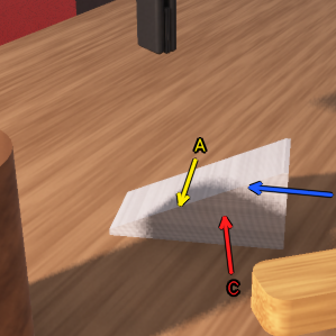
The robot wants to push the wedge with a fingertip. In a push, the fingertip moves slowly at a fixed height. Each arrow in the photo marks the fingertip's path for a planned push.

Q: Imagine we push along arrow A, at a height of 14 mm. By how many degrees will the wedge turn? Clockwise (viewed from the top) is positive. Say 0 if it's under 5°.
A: -51
